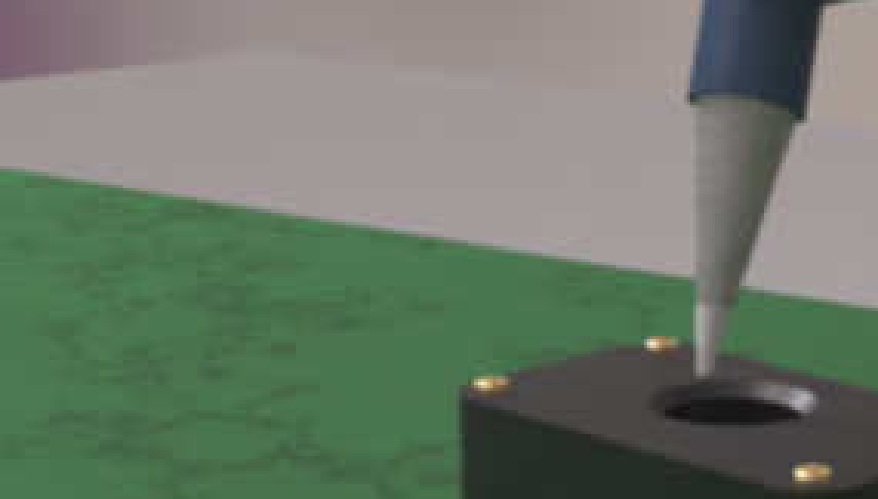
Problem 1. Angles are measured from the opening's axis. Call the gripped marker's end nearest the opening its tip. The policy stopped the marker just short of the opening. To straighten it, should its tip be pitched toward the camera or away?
Its tip should be pitched away from the camera.

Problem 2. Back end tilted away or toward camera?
away

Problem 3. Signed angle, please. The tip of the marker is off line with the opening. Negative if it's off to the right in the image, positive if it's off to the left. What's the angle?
9°

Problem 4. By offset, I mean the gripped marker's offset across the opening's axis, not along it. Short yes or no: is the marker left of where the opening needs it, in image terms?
Yes

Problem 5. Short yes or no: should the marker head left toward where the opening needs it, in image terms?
No
